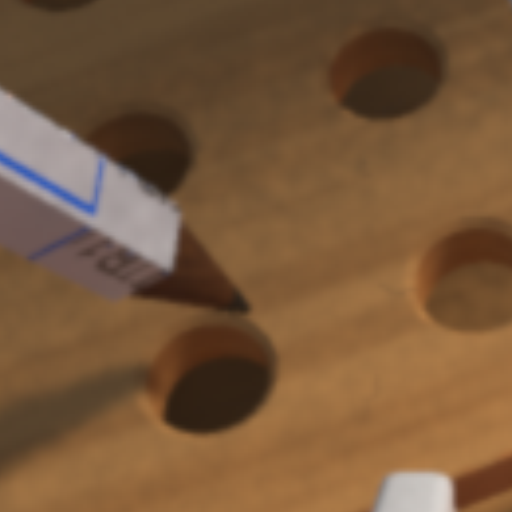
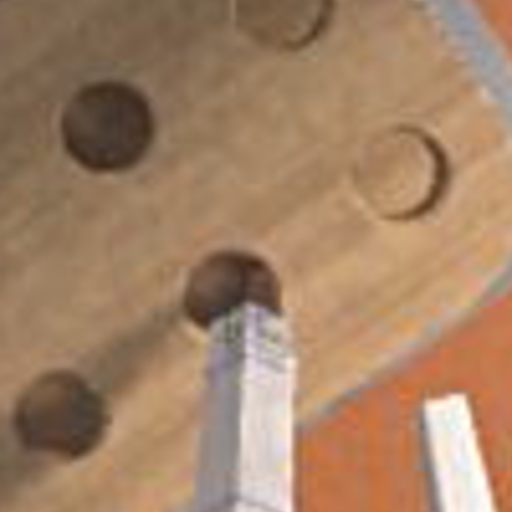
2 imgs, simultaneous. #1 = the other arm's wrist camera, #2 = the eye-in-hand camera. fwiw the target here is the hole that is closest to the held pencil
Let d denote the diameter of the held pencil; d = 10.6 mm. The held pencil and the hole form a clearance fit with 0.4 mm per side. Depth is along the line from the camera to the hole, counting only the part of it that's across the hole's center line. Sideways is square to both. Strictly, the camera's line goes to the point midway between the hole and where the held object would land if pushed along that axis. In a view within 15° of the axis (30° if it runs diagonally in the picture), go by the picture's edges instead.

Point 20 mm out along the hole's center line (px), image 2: (250, 327)
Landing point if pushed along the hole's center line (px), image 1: (254, 328)
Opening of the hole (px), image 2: (229, 299)
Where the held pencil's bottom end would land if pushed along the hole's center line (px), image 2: (252, 255)
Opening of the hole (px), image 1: (206, 374)

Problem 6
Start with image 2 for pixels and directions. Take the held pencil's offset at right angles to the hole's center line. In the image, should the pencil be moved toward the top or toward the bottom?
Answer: Bottom

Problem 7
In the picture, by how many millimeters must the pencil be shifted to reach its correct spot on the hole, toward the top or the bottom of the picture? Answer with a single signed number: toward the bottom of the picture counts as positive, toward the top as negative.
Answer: +5 mm
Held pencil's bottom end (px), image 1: (245, 308)
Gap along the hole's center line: 4 mm

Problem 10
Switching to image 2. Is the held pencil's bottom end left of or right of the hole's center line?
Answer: Right
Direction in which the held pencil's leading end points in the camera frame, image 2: [0.00, -0.56, 0.83]

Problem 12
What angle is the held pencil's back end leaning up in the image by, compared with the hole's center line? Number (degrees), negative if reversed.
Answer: -16

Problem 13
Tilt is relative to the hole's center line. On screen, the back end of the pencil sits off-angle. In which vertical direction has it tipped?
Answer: Down
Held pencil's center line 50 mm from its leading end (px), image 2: (245, 462)
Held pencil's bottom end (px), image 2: (256, 259)

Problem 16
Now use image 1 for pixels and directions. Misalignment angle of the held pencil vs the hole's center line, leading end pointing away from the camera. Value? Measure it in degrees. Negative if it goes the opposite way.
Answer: 7

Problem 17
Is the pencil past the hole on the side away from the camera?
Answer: Yes

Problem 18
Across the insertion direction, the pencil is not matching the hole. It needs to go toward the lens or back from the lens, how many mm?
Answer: Toward the lens, 2 mm.
